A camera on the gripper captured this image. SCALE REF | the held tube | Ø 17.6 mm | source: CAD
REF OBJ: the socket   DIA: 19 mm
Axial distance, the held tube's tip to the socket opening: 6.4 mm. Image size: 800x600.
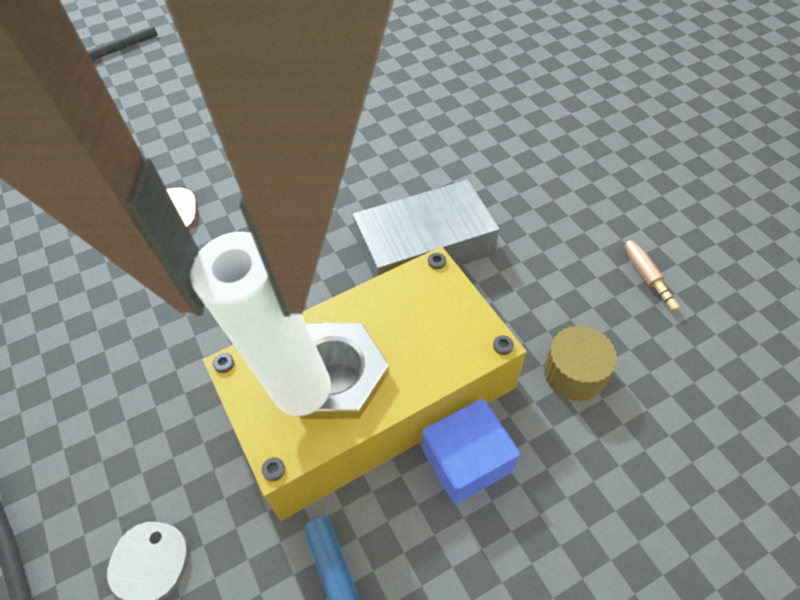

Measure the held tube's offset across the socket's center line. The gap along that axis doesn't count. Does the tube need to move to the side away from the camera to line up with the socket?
Yes

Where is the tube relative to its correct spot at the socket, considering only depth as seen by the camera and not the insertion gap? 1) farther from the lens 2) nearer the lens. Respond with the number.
2

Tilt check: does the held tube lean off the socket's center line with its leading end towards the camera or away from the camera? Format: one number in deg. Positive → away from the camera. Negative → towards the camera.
3

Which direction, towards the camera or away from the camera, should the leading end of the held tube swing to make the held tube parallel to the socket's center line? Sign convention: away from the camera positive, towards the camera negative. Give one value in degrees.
-3

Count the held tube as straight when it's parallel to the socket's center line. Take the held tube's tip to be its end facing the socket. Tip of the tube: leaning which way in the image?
Right

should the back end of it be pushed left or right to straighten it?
right
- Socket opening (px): (331, 364)
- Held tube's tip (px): (301, 387)
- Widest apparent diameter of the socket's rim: 61 px
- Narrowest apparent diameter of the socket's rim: 52 px
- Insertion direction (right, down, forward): [0.02, 0.58, 0.82]
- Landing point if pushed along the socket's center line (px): (304, 396)
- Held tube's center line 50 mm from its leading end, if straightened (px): (268, 289)
